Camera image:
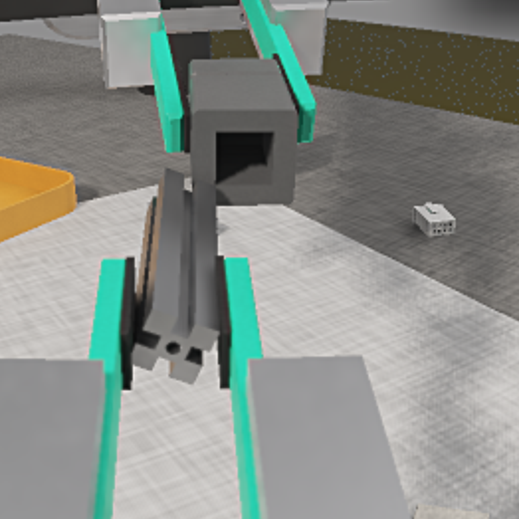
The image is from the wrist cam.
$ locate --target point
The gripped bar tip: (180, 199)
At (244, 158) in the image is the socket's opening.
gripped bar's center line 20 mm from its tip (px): (178, 250)
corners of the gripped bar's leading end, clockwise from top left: (165, 167), (215, 185), (195, 230), (146, 212)
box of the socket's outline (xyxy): [215, 131, 274, 185]
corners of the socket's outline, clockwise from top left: (215, 132), (274, 131), (272, 184), (215, 185)
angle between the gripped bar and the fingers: 2 degrees
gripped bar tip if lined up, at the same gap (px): (245, 161)
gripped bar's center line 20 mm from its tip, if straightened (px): (182, 250)
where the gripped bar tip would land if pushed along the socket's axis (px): (180, 196)

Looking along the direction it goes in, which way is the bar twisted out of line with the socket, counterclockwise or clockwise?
It's twisted 22° clockwise out of line.

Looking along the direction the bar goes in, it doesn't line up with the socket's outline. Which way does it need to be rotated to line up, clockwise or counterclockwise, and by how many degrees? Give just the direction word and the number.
counterclockwise 22

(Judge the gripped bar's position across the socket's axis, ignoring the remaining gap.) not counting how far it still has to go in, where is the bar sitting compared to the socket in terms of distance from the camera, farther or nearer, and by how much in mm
farther, 6.3 mm

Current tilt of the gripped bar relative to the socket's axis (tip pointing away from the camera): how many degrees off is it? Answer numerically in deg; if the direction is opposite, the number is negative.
0

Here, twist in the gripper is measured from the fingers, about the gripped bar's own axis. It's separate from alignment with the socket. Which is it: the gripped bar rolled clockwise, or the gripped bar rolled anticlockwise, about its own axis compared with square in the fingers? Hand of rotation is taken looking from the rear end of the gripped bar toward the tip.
clockwise

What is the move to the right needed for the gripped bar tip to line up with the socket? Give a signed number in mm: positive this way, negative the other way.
12.6

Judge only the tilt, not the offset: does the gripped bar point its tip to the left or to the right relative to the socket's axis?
right

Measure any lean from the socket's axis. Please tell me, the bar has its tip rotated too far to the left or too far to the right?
Too far to the right.
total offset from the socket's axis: 14.1 mm
